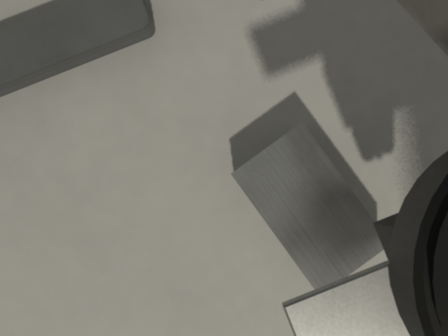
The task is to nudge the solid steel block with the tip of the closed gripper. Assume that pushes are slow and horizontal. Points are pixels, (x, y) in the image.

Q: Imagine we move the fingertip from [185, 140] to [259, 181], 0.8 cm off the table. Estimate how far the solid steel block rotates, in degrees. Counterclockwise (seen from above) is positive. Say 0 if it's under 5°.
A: 0
